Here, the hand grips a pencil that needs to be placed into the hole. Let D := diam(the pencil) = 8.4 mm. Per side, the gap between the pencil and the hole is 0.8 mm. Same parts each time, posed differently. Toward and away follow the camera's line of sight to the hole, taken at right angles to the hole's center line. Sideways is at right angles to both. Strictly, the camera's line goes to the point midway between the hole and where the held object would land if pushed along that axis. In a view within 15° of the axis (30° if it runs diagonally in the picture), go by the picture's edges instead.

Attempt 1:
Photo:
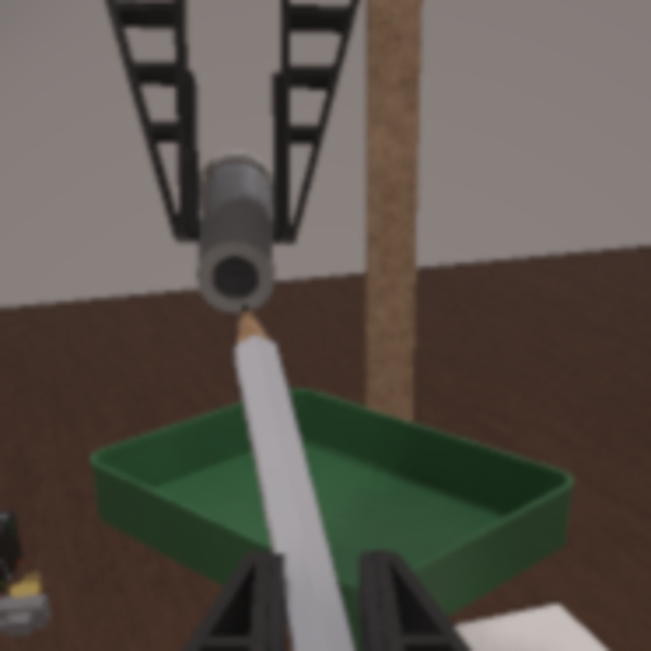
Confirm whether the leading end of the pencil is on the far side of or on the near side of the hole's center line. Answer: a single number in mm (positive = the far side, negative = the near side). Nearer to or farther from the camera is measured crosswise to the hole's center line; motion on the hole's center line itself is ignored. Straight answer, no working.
1.5

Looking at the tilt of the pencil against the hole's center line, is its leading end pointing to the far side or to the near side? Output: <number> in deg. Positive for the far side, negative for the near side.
5
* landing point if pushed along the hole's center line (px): (244, 285)
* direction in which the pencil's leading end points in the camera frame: [-0.17, -0.67, 0.73]

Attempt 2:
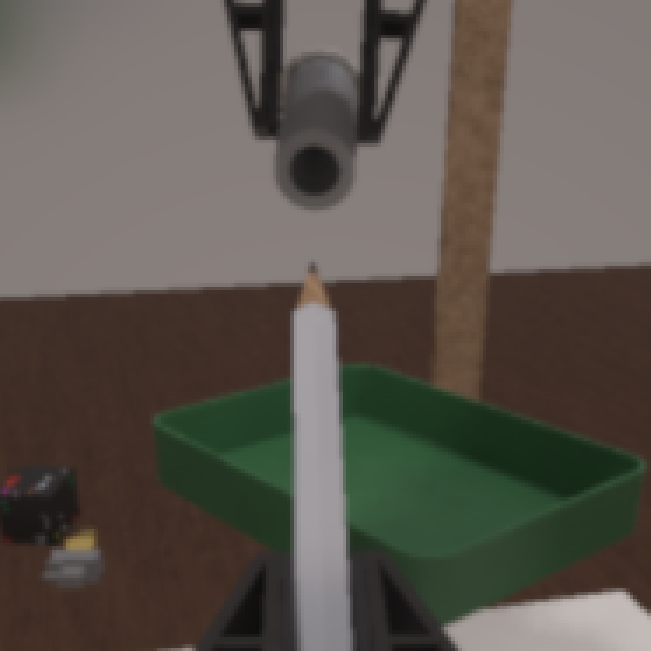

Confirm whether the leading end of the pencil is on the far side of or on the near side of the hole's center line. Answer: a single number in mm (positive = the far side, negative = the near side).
13.4

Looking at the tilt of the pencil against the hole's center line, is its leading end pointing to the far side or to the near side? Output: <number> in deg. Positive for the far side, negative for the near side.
-1
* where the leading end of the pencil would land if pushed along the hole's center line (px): (314, 236)
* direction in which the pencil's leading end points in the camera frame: [-0.03, -0.75, 0.67]

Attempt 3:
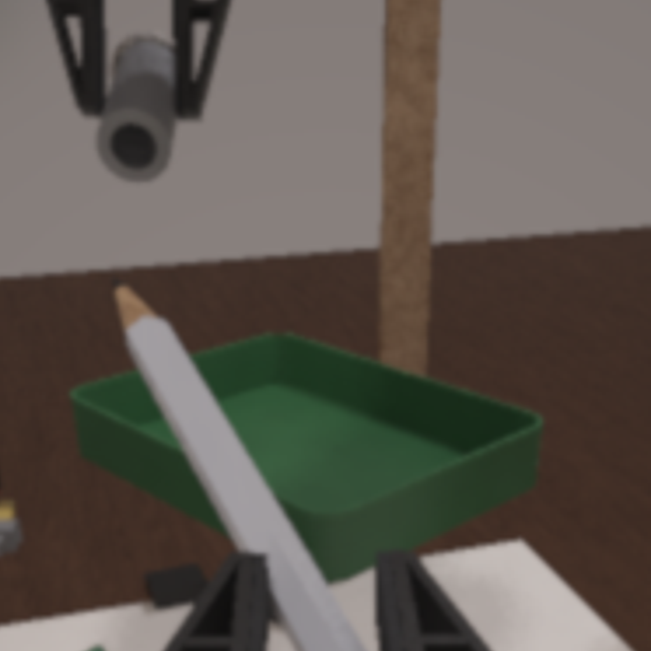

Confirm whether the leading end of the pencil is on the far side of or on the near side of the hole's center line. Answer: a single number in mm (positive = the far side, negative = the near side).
5.9
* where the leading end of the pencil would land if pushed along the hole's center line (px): (137, 175)
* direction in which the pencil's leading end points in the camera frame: [-0.42, -0.69, 0.59]

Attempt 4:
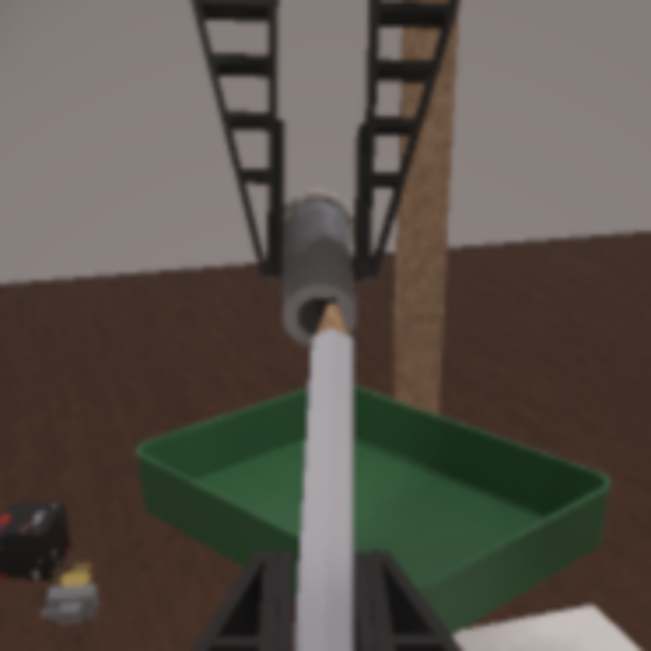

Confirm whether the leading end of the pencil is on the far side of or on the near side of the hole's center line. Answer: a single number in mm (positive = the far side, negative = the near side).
-11.8

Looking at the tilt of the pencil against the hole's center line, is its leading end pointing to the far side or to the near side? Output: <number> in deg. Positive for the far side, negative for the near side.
5
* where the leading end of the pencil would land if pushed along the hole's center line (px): (332, 267)
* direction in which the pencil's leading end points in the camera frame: [0.02, -0.69, 0.73]

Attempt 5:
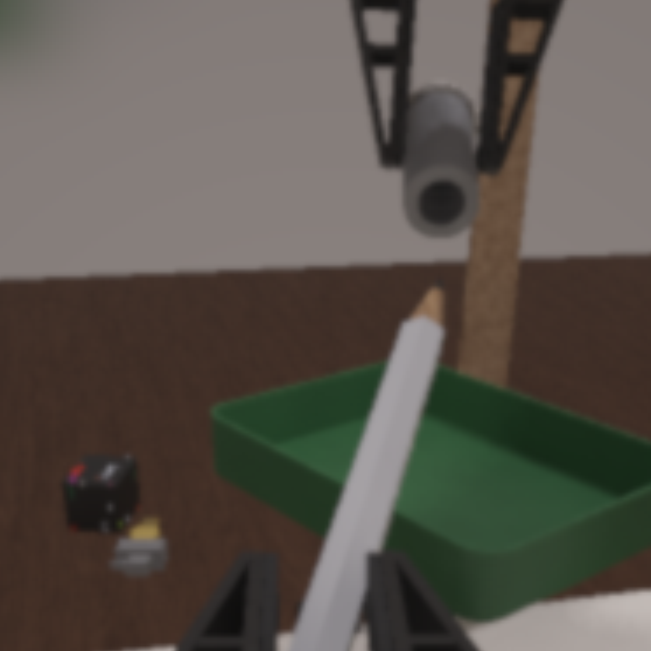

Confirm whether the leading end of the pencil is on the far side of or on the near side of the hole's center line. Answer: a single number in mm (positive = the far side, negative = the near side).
5.1

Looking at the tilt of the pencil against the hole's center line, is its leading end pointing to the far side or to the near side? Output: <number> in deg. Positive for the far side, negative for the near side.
3
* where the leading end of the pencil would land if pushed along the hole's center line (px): (437, 226)
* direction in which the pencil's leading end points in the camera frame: [0.24, -0.71, 0.67]

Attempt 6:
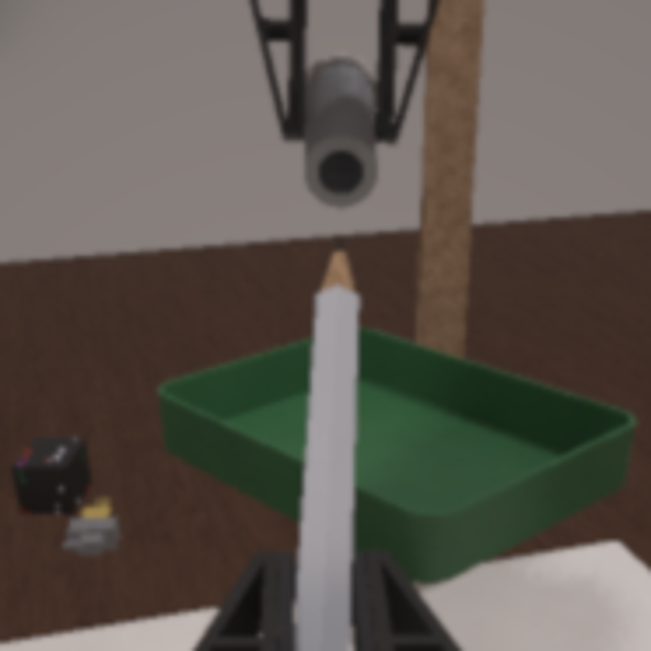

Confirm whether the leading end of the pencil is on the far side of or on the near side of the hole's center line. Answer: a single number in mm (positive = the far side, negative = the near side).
-1.8

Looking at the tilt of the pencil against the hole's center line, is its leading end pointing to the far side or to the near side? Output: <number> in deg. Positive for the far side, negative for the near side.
-2
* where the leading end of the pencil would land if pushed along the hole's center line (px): (338, 164)
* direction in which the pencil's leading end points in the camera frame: [0.03, -0.78, 0.62]

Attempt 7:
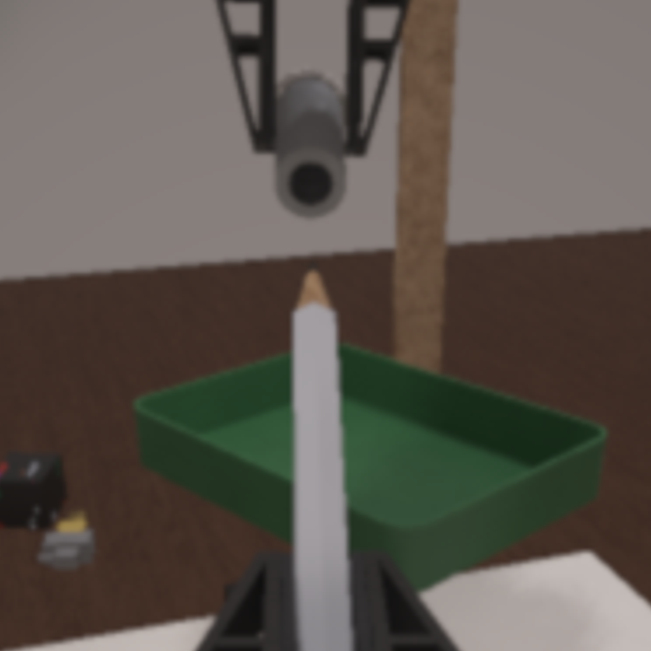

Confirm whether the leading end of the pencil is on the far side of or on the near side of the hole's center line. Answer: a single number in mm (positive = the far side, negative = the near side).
0.0

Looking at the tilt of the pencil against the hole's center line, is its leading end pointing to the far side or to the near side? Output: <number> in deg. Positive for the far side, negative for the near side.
0
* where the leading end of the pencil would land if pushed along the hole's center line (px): (310, 184)
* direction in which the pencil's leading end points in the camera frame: [-0.03, -0.75, 0.67]

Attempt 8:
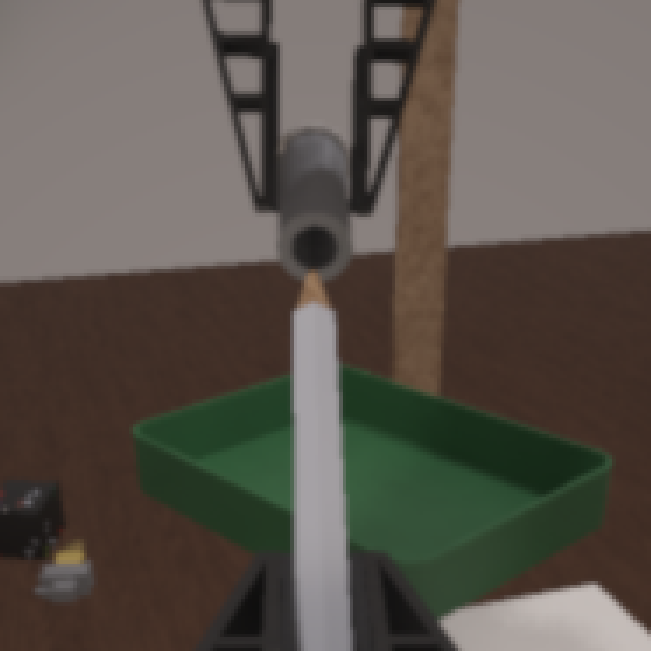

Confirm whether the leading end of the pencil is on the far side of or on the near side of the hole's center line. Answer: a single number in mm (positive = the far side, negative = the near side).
-5.0

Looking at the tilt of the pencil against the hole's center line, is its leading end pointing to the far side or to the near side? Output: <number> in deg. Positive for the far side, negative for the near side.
0
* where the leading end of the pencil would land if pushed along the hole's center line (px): (311, 226)
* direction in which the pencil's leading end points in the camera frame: [-0.03, -0.75, 0.67]
